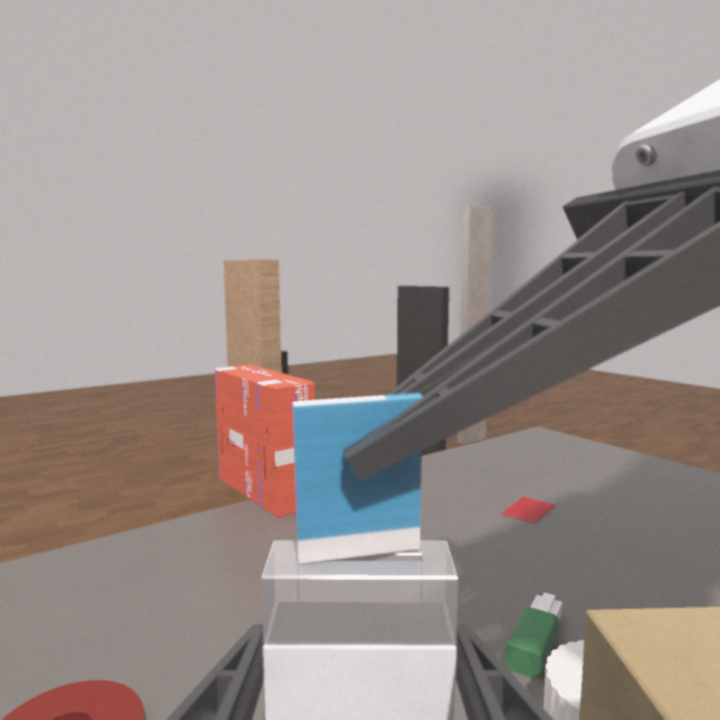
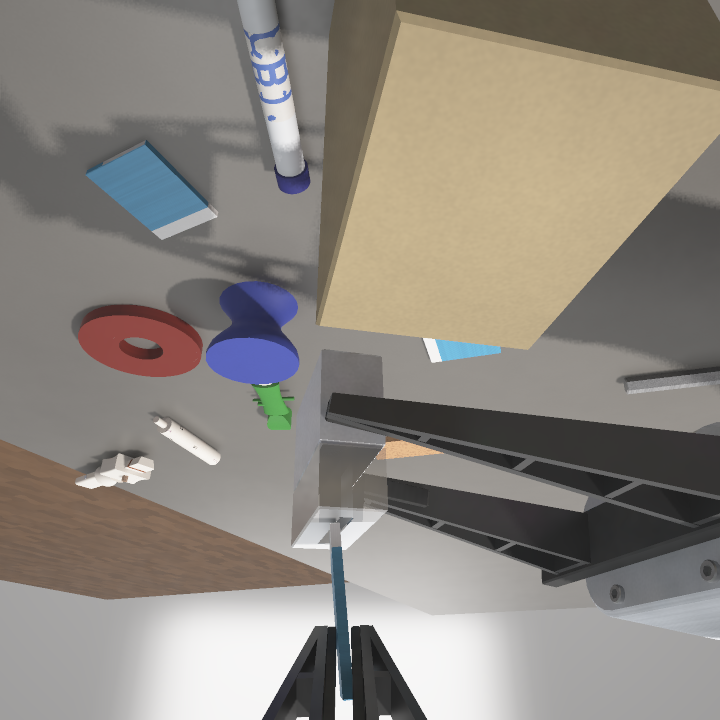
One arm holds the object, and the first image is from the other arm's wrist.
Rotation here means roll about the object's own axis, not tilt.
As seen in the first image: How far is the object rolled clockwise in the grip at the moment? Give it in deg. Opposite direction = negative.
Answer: 1
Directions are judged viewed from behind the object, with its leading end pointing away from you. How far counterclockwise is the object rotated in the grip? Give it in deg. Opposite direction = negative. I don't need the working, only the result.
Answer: -1
